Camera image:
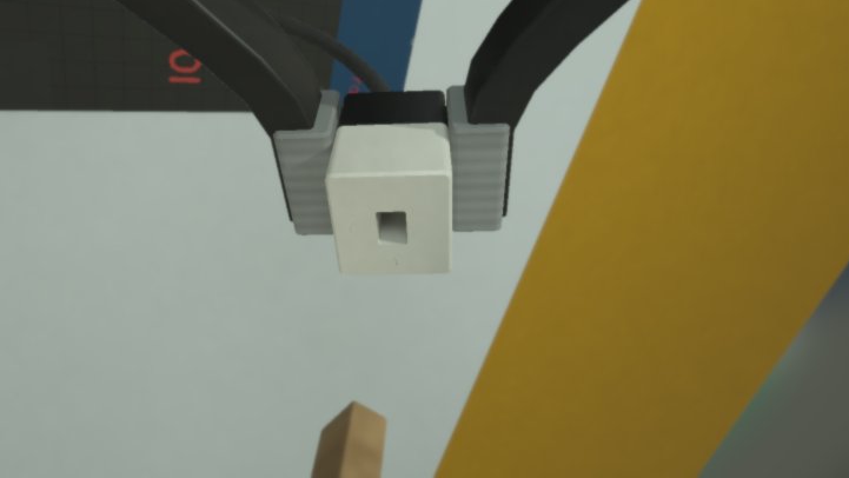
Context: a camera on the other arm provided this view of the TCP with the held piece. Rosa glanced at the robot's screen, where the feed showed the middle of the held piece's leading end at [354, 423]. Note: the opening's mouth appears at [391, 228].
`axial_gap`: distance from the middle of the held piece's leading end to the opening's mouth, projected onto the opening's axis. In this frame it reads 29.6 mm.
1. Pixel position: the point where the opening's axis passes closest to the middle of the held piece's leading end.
[380, 430]

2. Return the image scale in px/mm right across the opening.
7.2

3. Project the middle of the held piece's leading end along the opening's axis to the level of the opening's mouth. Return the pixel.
[374, 222]

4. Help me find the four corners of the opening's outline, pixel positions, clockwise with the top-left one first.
[375, 212], [405, 211], [407, 244], [378, 245]

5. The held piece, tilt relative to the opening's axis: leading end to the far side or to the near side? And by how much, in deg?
Far side, 5.4 deg

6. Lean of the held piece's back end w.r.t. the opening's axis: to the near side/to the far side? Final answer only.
Near side

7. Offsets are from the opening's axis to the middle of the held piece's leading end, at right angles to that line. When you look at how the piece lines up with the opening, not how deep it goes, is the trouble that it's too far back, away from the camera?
No

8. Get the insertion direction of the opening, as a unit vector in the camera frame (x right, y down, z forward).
[0.03, -0.58, 0.82]

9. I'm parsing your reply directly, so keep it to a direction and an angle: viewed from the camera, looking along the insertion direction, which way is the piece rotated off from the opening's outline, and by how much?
clockwise 38.6°

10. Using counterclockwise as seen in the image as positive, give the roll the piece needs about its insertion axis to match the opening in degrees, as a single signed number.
38.6

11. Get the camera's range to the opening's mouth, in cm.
7.7 cm
